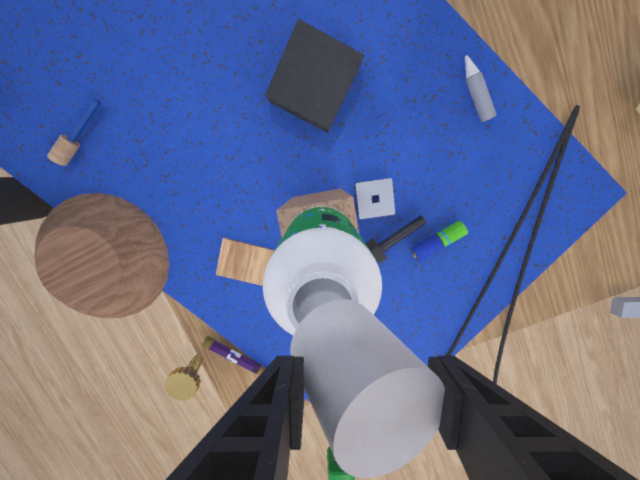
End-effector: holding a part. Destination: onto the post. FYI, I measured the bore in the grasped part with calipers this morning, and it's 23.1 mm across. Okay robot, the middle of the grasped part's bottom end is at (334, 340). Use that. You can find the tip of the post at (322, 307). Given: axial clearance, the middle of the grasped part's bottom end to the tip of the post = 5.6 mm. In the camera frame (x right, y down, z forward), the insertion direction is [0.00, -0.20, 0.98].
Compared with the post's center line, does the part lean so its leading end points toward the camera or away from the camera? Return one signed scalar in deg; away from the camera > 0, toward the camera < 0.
-6

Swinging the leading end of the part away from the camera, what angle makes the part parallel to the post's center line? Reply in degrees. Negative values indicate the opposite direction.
6

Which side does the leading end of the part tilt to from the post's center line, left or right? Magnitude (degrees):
Left, 20°

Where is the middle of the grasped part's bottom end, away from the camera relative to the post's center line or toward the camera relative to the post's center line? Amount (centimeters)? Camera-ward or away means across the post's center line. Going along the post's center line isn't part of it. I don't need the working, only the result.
Away, 0.8 cm

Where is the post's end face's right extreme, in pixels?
(358, 305)

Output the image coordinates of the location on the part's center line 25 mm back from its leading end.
(380, 406)

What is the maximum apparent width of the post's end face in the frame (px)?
71 px

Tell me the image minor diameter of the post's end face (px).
66 px

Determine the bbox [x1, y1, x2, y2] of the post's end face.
[287, 273, 358, 339]

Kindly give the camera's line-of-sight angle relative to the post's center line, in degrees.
24°

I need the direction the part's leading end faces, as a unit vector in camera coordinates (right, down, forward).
[-0.35, -0.27, 0.90]

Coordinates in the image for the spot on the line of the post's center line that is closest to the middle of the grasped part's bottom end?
(322, 315)

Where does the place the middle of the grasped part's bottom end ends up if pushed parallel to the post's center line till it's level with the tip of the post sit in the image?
(333, 331)

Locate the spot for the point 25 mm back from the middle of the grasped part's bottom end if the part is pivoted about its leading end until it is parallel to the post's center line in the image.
(339, 403)
